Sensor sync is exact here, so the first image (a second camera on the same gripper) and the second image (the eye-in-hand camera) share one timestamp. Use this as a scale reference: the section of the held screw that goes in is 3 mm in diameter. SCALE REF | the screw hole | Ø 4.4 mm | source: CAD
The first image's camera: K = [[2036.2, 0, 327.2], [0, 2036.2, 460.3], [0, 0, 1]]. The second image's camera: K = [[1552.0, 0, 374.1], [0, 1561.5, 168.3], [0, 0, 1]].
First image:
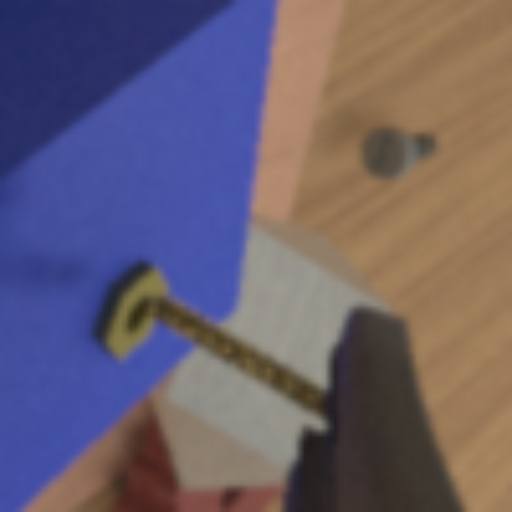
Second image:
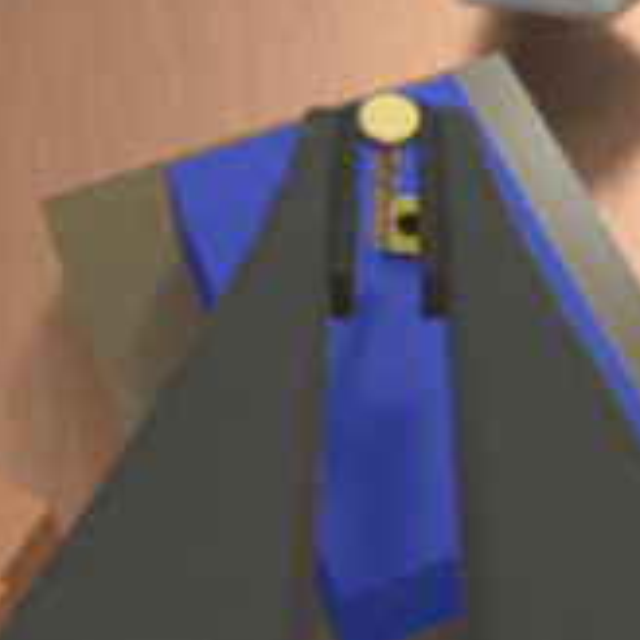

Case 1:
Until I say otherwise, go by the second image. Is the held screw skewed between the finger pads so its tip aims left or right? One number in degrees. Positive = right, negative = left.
-3
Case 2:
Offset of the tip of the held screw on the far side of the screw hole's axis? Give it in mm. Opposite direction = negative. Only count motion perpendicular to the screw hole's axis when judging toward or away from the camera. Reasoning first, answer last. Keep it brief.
The second image: tip at (379, 239), screw hole at (410, 224)
The first image: tip at (155, 304), screw hole at (138, 314)
Let g be the gap along the axis, d the offset away from the second image's camera, and s the offset to the right in the second image
s ≈ -4.2 mm
In the second image it looks -2.1 mm out along the axis: 0.58 g + 0.82 d + 0.01 s = -2.1
In the first image it looks 1.0 mm out along the axis: 0.92 g + 0.36 d + 0.16 s = 1.0
Solving: g = 3.9 mm, d = -5.2 mm
Answer: -5.2
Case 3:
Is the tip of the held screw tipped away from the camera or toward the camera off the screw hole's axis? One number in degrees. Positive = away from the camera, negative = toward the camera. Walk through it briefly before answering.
Tip at (379, 239)
20 mm back along its center line: (386, 146)
If it were straight, that would be at (379, 146)
The difference has a component of 0.0 px away from the camera
At about 6.41 px/mm, that's 0.0 / 6.41 = 0.0 mm
Its back end leans asin(0.0 / 20) = 0° that way
Answer: 0
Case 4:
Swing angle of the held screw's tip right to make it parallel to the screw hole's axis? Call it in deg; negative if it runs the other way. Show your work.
Tip at (379, 239)
20 mm back along its center line: (386, 146)
If it were straight, that would be at (379, 146)
The difference has a component of 7.4 px right
At about 8.08 px/mm, that's 7.4 / 8.08 = 0.9 mm
Its back end leans asin(0.9 / 20) = 3° that way, so its tip points left
Answer: 3
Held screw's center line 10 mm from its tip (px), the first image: (240, 354)
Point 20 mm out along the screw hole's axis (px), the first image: (305, 405)
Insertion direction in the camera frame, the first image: [-0.84, -0.46, 0.29]
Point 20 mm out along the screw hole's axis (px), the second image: (412, 133)
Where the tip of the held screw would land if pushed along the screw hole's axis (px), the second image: (379, 255)
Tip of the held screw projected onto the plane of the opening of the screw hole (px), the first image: (123, 286)
